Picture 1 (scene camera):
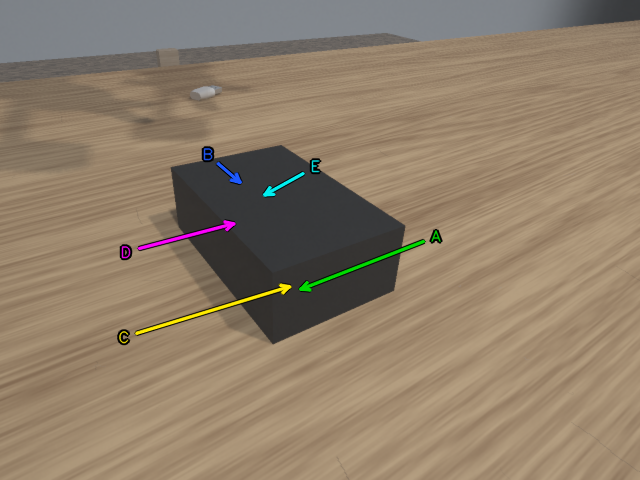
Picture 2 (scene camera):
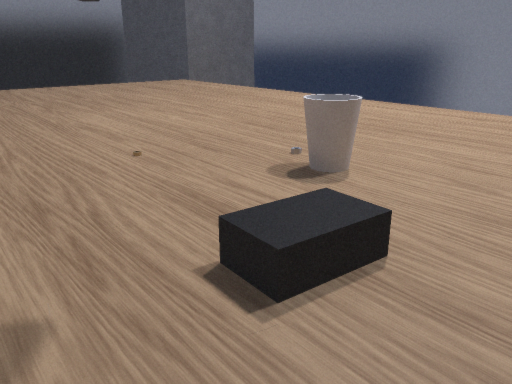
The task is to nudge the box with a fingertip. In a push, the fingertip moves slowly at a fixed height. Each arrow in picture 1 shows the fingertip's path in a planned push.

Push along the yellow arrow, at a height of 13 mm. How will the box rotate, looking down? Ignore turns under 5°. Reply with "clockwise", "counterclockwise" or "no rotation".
counterclockwise
